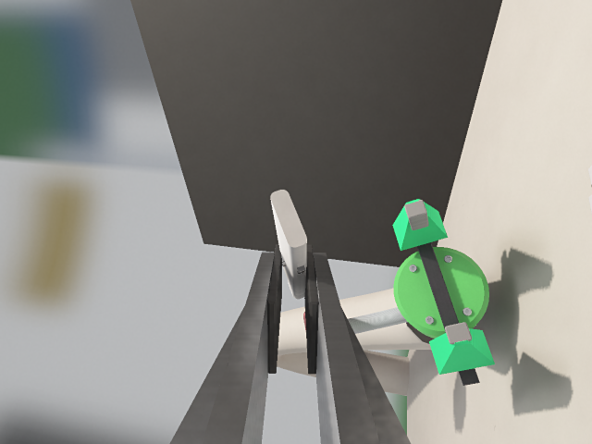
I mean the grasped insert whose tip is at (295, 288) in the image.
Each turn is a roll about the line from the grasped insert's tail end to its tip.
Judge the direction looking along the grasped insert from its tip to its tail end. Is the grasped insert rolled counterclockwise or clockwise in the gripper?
Clockwise
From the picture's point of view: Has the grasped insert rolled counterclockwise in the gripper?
Yes
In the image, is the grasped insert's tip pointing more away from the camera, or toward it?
Away
